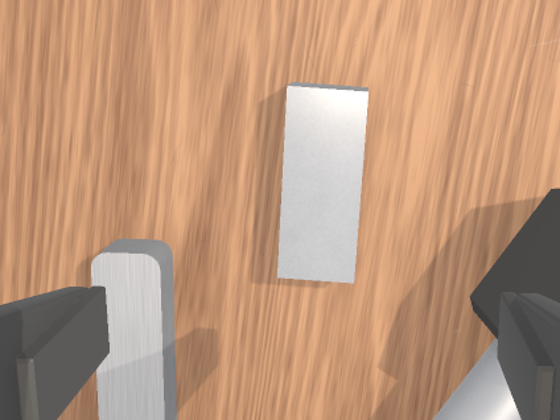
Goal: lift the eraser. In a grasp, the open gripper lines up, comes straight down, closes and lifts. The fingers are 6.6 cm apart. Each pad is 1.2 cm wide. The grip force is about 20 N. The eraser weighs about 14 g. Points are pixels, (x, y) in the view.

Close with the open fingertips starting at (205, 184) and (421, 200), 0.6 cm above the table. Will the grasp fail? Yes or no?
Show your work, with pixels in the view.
Way in: clear.
The fingers overlap it by 0.6 cm from their tips.
Width at the pads: 2.2 cm
Once gripped, the pads press on it head-on.
Weight: about 14 g
Center of mass: (323, 182), 0.3 cm horizontally from the middle of where it's gripped
The pads can hold that.
Answer: No
